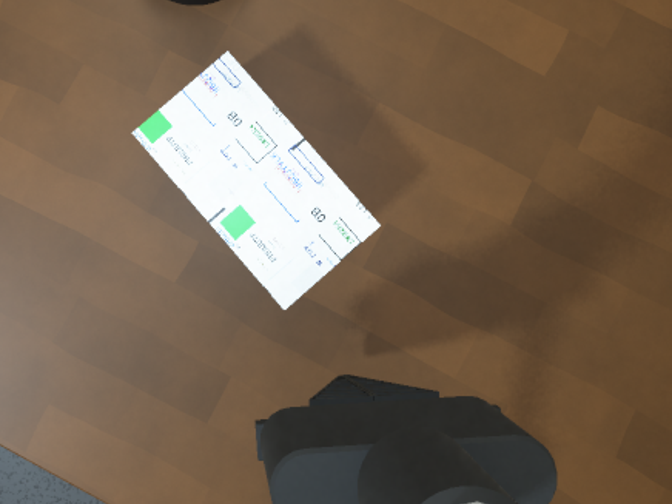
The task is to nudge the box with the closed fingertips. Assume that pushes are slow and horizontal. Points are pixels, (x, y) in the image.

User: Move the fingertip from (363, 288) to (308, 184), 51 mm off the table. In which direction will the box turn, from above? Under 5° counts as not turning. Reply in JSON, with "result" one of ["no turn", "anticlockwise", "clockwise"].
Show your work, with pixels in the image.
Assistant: In the image, it goes mostly up.
The center of mass is at (250, 180).
The push's line passes right of the center of mass.
Pushing up, right of the center of mass, turns it counterclockwise.
Answer: {"result": "anticlockwise"}
